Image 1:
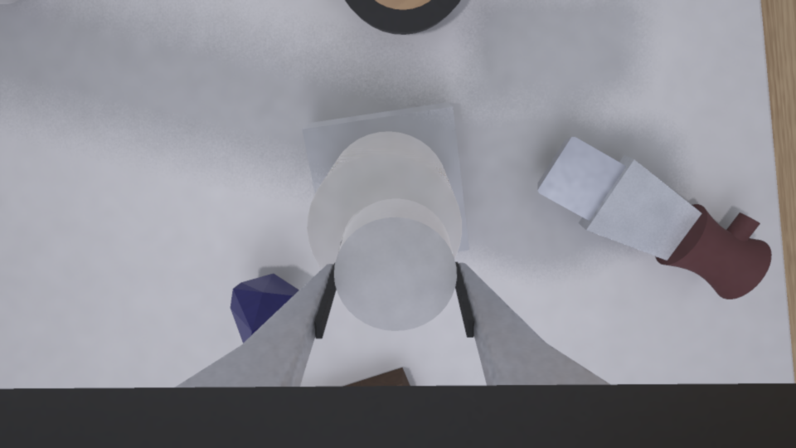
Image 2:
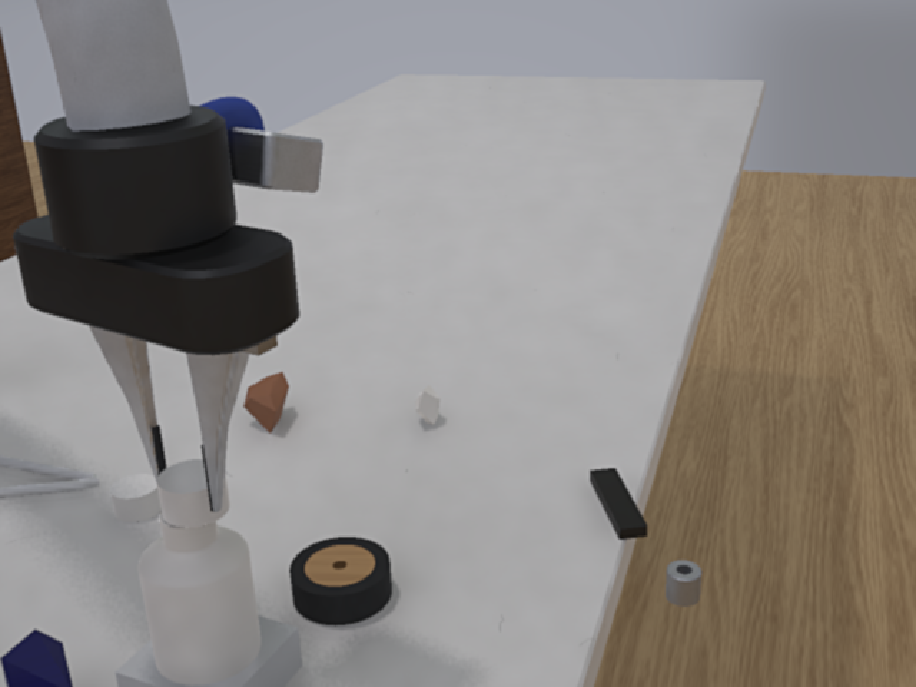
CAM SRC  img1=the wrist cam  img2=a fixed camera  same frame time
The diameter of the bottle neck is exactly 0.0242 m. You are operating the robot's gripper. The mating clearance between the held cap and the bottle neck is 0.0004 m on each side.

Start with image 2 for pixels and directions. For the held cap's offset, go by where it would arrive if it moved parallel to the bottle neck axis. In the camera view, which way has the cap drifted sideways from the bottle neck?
To the right
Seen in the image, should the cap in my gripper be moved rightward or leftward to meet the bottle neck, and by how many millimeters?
Leftward, 4.4 mm
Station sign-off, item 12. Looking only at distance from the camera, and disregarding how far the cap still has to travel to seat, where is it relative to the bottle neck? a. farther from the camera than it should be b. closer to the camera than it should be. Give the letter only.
b
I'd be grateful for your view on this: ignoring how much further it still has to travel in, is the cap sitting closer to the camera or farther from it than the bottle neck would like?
closer
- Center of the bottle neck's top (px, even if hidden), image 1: (381,257)
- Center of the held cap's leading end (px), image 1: (396,250)
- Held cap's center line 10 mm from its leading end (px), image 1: (395,264)
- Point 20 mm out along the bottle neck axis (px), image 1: (378,287)
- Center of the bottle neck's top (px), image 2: (186,512)
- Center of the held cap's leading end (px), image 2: (196,509)
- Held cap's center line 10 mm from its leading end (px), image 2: (193,490)
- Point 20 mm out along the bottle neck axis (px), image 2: (180,473)
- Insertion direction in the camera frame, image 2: [0.04, 0.92, 0.40]
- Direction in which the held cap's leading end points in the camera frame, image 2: [0.04, 0.92, 0.40]
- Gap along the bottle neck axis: 1.3 mm
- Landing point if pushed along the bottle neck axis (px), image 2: (197,512)
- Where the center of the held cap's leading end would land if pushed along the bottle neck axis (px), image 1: (396,249)
